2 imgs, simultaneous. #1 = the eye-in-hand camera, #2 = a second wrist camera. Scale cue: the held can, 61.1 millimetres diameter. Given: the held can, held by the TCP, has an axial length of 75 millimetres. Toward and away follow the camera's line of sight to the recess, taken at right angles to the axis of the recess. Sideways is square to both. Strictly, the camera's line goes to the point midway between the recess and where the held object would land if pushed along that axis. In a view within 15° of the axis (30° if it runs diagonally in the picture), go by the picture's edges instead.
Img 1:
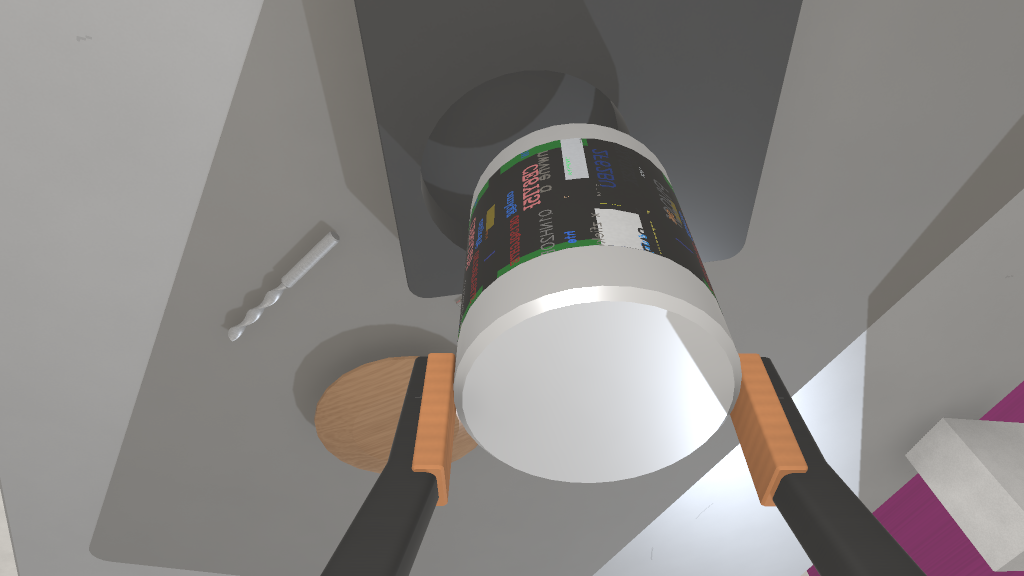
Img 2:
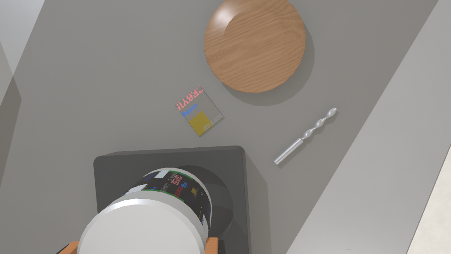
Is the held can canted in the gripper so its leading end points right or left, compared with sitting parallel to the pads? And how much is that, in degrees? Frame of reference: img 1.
0 degrees
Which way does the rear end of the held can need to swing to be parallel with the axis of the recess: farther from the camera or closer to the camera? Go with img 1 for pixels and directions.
Farther
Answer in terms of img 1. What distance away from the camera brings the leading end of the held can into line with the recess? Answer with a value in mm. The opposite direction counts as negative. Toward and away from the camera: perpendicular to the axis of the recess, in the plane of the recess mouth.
-8.6
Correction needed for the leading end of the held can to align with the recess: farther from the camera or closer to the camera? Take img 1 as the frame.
Closer
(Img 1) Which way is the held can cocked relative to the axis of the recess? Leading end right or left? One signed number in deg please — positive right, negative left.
+8
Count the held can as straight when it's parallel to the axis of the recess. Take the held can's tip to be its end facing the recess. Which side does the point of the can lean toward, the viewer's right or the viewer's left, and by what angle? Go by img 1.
The viewer's right, 8°
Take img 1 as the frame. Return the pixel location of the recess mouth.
(528, 176)
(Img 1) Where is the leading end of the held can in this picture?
(571, 214)
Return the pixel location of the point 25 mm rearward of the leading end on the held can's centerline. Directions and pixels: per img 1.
(577, 263)
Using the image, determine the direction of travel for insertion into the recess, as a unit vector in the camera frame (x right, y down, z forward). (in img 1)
[-0.15, -0.62, 0.77]
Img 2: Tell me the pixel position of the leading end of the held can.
(170, 208)
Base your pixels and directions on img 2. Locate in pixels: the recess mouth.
(190, 208)
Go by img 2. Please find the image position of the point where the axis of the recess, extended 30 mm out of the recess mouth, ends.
(178, 223)
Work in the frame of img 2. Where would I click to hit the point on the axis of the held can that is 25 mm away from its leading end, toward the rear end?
(163, 221)
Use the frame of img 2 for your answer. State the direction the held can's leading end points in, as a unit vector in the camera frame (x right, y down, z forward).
[-0.01, -0.06, 1.00]
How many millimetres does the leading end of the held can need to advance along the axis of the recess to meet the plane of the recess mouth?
15.8 mm
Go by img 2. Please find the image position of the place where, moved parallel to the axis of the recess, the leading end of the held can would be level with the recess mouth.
(177, 201)
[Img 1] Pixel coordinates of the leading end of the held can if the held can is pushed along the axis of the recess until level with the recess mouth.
(560, 188)
